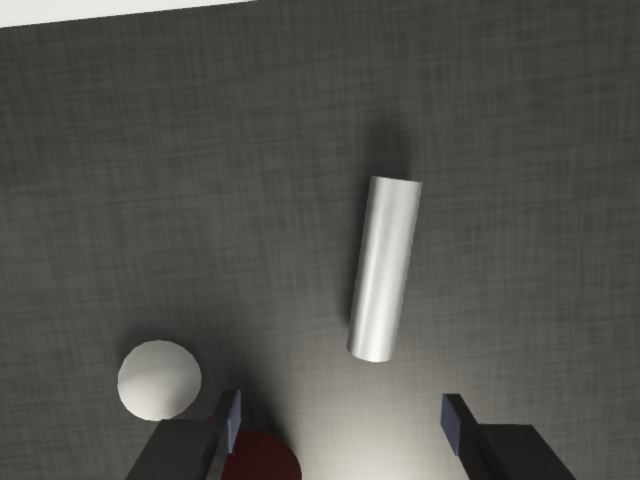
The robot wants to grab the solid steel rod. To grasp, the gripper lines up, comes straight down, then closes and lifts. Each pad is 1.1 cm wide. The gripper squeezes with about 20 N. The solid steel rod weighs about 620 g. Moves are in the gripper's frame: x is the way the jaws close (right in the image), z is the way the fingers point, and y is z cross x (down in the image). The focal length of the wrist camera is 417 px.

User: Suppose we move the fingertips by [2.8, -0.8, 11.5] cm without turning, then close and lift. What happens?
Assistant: It slips out of the fingers as they lift.

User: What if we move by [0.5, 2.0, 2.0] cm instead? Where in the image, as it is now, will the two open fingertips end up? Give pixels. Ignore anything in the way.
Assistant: [264, 423] and [435, 425]

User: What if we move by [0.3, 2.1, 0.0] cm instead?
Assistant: [249, 462] and [444, 465]

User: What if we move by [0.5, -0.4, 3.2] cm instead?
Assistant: [267, 349] and [431, 352]

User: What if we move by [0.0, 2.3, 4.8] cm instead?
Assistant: [260, 391] and [406, 393]

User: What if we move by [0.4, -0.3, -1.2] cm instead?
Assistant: [247, 418] and [467, 421]

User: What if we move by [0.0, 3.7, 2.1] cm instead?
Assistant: [251, 459] and [418, 461]

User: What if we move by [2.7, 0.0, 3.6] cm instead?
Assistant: [320, 355] and [479, 358]

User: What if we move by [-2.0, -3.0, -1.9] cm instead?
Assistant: [153, 343] and [397, 347]
